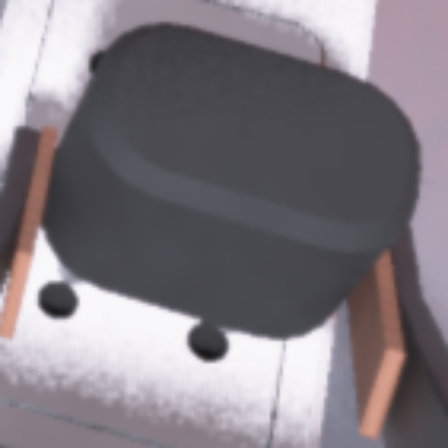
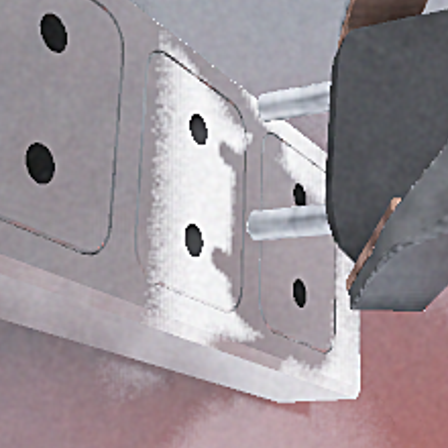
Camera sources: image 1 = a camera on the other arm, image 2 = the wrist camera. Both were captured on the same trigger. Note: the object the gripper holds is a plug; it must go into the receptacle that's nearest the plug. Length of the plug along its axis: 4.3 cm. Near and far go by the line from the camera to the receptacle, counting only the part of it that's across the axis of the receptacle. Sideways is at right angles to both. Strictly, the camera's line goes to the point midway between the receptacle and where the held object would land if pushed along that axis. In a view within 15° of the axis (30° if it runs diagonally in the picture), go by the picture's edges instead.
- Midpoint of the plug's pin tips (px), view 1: (150, 294)
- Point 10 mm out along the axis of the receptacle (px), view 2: (250, 172)
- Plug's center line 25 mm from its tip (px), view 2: (415, 144)

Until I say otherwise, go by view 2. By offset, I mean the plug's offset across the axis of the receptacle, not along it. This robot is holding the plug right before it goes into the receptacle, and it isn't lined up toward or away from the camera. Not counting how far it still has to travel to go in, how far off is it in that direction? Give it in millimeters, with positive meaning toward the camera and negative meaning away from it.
+2.0 mm

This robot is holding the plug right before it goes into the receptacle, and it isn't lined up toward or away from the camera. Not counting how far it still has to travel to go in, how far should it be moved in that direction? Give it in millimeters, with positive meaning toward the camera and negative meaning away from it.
-2.0 mm
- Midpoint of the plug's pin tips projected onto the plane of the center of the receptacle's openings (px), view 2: (188, 180)
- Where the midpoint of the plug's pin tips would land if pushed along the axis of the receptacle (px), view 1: (130, 337)
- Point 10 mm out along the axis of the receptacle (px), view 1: (148, 287)
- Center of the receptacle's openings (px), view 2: (196, 183)
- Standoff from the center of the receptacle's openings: 12.5 mm

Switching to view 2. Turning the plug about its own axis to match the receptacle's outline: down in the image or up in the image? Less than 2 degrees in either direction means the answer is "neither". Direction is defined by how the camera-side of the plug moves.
neither
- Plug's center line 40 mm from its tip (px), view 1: (251, 138)

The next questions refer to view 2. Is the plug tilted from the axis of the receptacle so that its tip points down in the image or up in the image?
Up

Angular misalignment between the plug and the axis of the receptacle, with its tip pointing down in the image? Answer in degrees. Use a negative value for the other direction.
-3
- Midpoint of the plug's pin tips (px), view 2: (257, 166)
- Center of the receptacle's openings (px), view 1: (132, 321)

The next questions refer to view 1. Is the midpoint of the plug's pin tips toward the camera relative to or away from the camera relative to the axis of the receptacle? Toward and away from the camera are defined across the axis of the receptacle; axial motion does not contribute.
Toward

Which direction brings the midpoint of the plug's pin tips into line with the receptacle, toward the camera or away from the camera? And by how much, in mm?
Away, 2.1 mm
